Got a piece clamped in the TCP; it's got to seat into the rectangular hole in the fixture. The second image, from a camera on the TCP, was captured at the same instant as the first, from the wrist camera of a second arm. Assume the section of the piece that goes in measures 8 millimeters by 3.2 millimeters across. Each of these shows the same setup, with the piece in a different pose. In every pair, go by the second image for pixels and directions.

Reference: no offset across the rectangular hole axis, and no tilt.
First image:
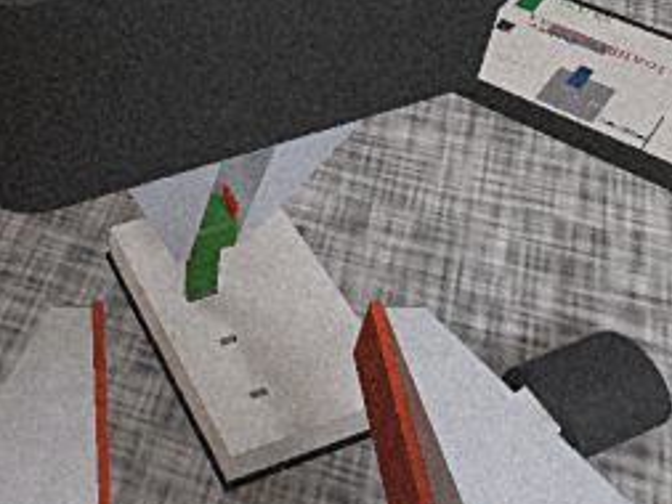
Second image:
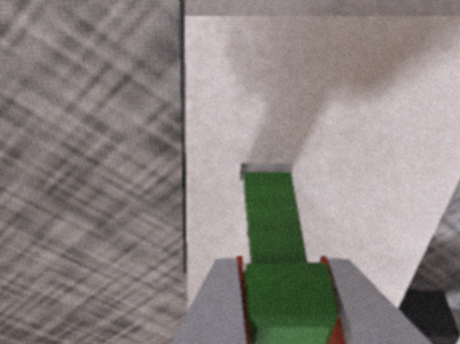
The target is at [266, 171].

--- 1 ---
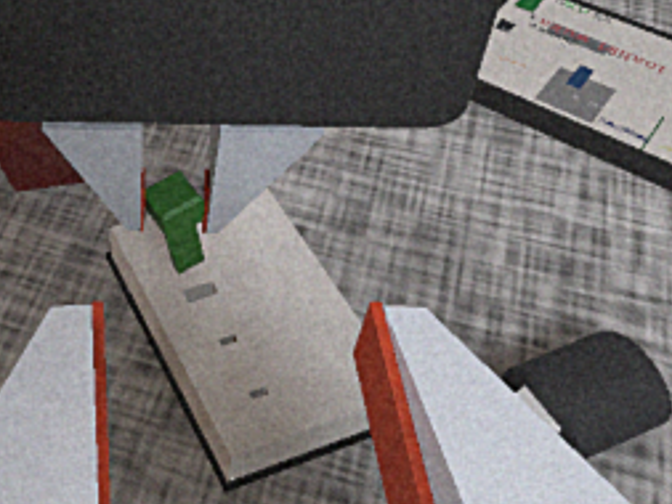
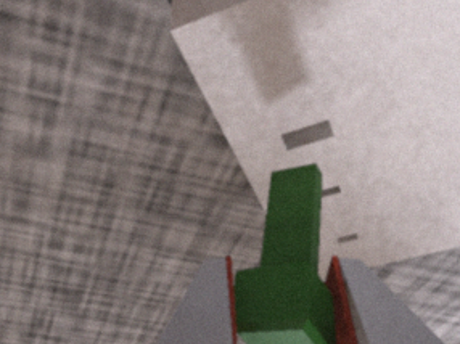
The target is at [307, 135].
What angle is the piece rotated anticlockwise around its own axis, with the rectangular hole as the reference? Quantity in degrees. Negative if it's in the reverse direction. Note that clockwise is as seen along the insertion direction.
+5
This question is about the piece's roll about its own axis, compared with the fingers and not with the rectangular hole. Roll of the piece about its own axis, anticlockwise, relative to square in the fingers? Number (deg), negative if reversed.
+29
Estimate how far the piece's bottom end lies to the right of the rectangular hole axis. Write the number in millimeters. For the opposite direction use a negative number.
-3.1
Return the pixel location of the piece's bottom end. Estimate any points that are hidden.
[296, 172]

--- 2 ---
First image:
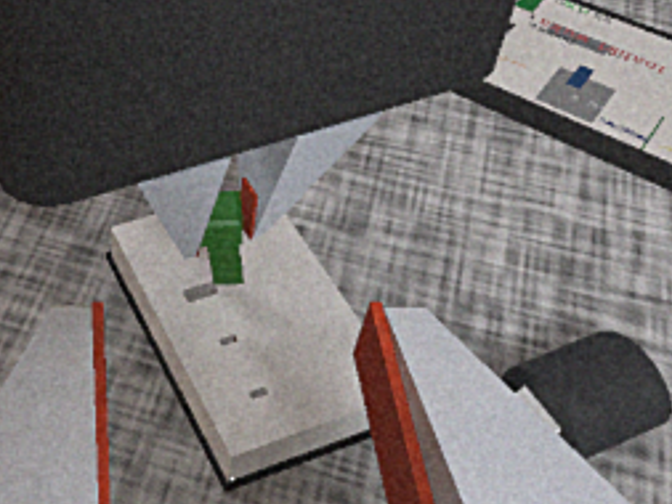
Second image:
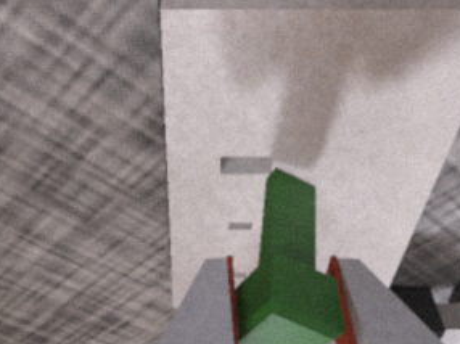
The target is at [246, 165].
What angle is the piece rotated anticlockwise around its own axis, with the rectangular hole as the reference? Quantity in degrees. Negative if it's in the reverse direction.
-26
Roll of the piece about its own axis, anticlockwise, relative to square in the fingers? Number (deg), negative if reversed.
-26
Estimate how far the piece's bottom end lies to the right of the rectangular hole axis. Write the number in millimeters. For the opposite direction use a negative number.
+7.2
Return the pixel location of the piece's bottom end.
[290, 181]

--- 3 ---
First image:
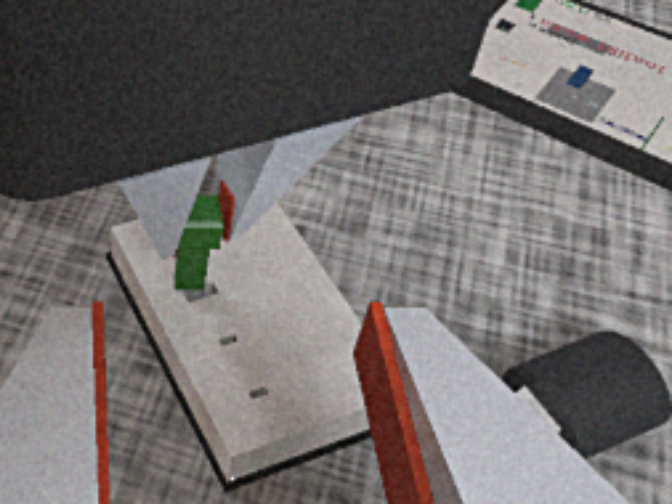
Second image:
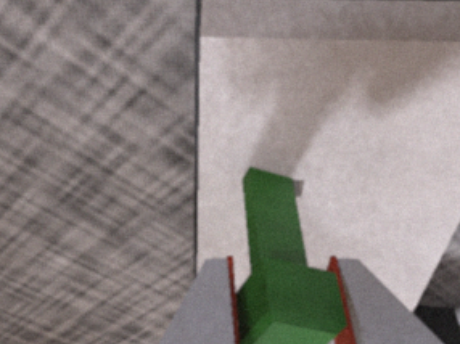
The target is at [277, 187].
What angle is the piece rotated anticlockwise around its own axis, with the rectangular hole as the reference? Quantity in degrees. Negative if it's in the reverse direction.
-20
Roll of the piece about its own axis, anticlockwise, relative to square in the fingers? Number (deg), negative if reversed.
-20
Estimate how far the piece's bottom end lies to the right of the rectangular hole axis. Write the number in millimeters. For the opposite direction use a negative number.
-1.6
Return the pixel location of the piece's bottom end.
[266, 177]
